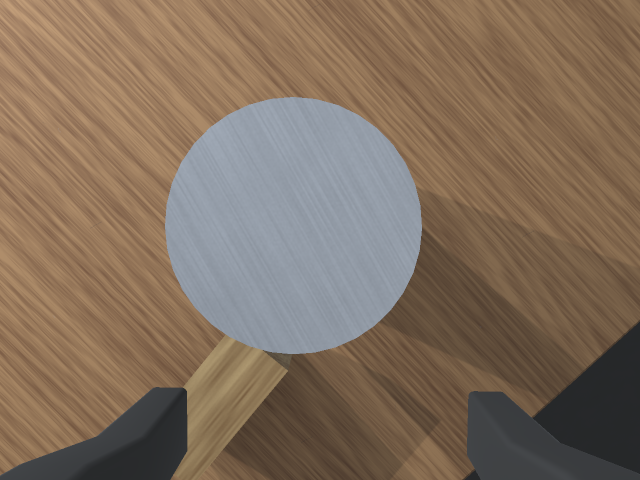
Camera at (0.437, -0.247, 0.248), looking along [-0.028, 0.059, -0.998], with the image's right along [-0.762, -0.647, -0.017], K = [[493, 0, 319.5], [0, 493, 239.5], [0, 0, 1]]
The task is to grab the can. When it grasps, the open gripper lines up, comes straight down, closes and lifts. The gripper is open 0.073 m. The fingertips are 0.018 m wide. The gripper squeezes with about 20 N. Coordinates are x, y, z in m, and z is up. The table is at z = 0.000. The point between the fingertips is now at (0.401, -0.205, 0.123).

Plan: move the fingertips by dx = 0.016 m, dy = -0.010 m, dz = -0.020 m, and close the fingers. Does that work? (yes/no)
no

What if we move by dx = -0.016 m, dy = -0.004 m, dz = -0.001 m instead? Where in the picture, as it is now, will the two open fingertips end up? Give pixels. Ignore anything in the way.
(244, 446) and (521, 450)

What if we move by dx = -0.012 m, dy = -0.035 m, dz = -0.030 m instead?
(311, 325) and (542, 327)
